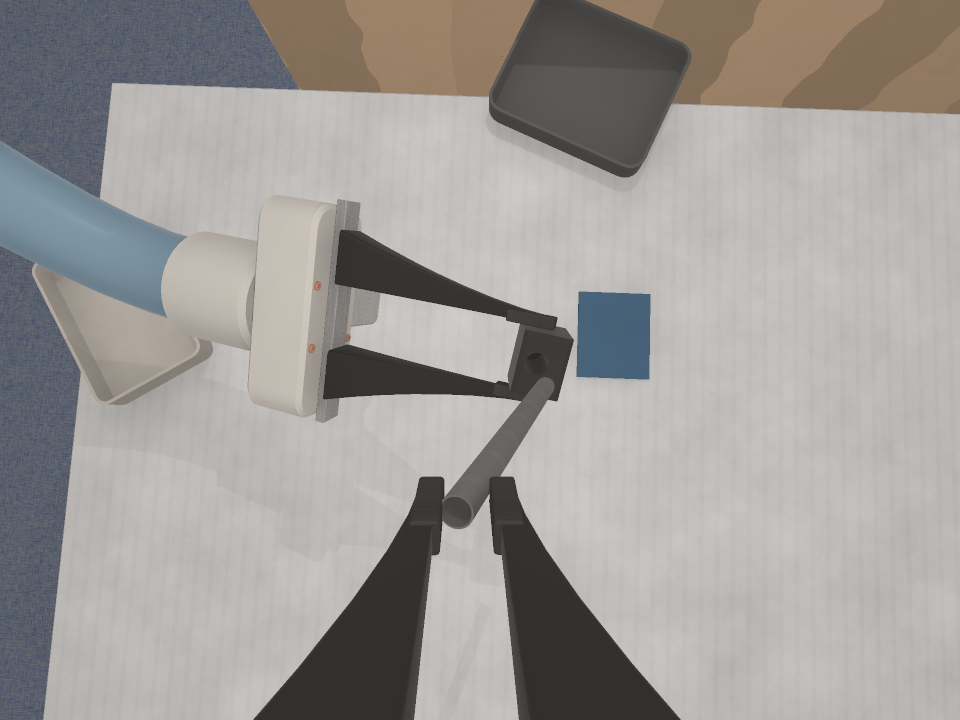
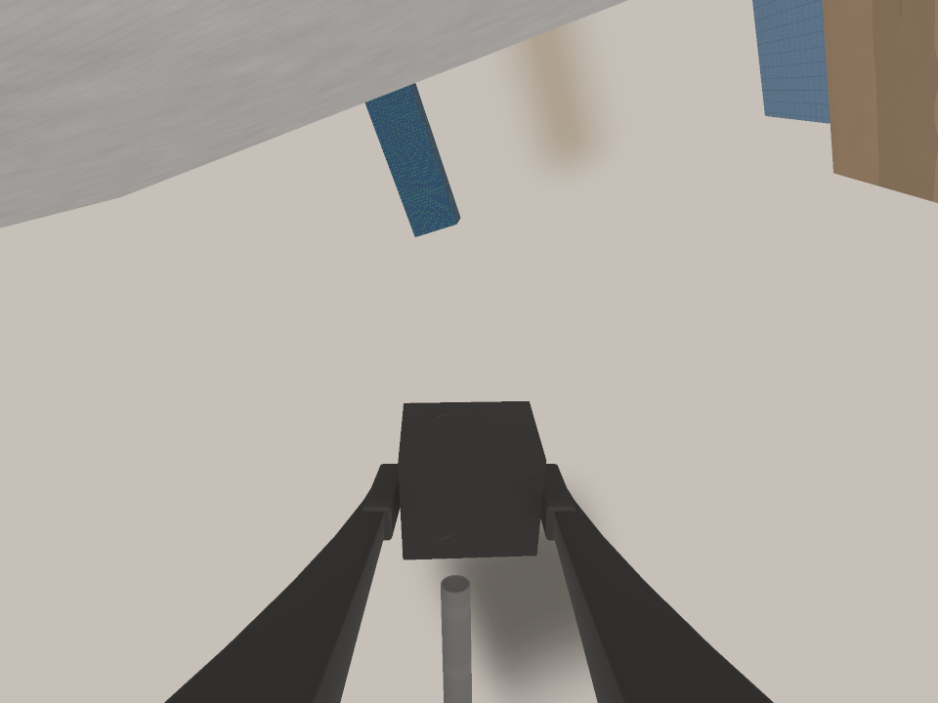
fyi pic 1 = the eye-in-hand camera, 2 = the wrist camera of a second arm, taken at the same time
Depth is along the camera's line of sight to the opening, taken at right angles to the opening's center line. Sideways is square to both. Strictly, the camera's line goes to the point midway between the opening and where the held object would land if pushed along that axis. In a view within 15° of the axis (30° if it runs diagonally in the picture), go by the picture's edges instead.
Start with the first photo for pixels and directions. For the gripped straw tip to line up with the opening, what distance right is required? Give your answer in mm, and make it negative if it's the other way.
0

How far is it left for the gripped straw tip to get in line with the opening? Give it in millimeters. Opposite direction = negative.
0

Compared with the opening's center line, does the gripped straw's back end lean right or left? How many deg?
left, 13 degrees

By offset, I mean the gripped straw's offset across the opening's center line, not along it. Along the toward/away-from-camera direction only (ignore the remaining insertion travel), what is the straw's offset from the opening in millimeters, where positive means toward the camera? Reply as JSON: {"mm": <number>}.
{"mm": -5}

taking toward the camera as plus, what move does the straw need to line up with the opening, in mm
+5 mm

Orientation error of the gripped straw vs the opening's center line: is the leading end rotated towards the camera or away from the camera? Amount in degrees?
away, 9 degrees

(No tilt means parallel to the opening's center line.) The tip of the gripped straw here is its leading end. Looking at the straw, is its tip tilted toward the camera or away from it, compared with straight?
away

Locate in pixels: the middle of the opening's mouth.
[536, 364]

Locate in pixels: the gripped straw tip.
[545, 386]

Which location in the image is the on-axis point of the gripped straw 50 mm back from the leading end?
[524, 415]

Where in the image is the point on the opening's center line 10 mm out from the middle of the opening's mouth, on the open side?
[538, 369]

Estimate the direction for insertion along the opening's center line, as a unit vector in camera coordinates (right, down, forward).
[0.01, -0.25, 0.97]

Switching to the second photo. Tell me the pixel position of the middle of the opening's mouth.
[472, 536]

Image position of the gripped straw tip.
[455, 583]

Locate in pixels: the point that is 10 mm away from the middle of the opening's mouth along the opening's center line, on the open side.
[471, 563]

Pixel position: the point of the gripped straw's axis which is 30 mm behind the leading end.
[457, 675]

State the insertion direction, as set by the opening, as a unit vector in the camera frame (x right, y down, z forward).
[0.02, -0.89, -0.45]

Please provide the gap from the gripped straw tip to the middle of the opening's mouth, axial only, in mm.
21 mm

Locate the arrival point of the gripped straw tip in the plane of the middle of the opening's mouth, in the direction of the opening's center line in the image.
[455, 528]

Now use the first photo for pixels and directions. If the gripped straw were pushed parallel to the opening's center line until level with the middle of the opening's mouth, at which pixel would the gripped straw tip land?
[540, 373]

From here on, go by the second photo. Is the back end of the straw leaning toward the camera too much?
Yes

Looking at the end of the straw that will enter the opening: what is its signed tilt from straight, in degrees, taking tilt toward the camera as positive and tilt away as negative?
-16°

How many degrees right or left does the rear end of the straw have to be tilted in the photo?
2° left.

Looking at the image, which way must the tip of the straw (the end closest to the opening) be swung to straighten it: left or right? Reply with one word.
right
